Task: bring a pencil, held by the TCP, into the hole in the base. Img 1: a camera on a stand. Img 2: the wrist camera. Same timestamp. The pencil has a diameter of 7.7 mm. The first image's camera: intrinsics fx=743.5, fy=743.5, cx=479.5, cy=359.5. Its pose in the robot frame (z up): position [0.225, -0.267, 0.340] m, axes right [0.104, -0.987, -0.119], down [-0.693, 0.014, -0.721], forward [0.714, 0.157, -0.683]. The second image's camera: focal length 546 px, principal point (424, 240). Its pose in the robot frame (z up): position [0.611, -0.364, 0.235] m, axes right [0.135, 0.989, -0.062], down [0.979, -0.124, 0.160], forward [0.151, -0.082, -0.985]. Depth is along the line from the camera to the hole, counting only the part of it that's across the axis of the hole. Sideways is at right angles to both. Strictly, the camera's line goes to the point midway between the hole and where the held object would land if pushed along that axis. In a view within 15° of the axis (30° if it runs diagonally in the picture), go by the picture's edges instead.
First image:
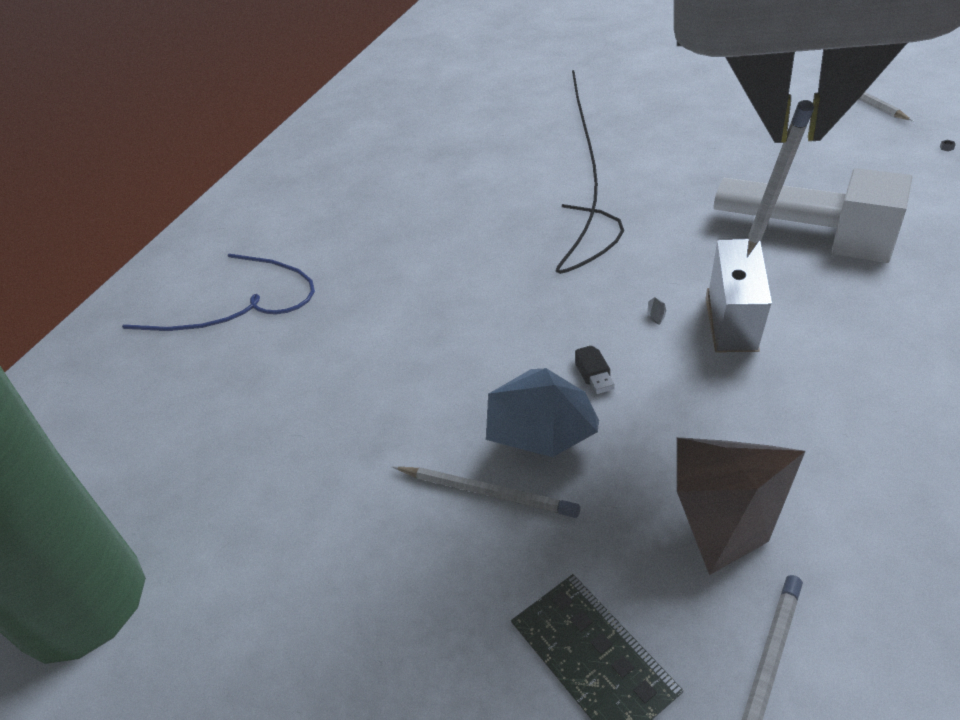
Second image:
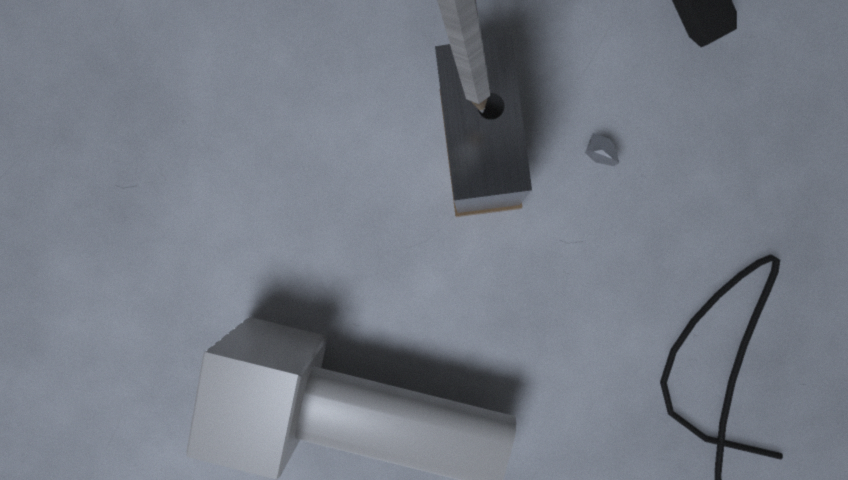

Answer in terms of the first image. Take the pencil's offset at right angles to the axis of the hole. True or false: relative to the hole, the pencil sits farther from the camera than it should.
True
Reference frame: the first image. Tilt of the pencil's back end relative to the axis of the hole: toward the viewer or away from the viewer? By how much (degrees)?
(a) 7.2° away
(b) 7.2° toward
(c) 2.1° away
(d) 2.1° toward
d
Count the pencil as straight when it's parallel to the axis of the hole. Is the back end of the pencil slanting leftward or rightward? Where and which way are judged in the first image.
It slants rightward.
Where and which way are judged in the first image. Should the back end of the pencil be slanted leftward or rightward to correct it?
It should be slanted leftward.
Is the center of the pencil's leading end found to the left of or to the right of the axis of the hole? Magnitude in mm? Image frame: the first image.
2.4 mm right
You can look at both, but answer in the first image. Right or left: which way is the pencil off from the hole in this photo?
It's off to the right.
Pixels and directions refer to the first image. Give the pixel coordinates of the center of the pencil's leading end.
(746, 257)
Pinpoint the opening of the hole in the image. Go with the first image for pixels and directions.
(738, 274)
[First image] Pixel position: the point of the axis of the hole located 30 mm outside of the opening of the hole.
(746, 240)
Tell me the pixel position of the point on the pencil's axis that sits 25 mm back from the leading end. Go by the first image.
(757, 229)
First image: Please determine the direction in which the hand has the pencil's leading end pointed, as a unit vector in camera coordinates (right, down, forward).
[0.06, 0.52, 0.85]
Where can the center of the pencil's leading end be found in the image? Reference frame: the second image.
(482, 111)
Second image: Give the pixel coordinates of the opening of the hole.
(491, 106)
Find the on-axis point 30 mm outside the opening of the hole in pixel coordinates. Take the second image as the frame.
(494, 75)
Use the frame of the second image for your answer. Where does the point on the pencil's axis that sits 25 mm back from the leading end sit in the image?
(475, 81)
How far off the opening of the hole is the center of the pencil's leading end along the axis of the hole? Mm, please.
10.5 mm
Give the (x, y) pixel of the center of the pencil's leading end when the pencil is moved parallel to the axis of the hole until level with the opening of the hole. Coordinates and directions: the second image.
(481, 120)
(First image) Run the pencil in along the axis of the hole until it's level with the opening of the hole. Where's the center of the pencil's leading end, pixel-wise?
(744, 269)
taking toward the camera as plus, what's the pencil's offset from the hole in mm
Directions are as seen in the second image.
+4.7 mm
